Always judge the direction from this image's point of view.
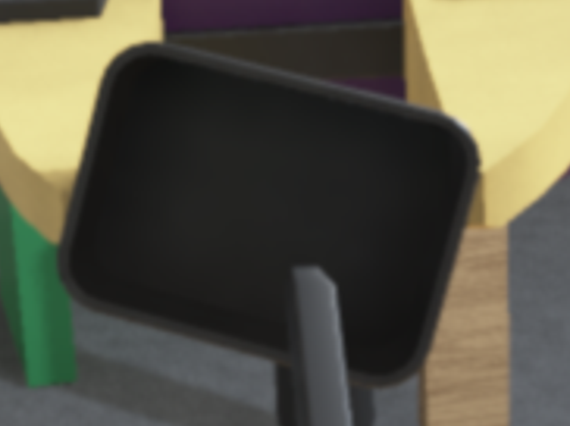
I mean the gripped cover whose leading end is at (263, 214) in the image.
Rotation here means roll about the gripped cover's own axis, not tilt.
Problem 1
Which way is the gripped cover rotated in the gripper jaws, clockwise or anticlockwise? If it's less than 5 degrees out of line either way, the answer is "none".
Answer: Clockwise
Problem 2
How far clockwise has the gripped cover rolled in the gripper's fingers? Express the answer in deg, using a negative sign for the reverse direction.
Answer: 17
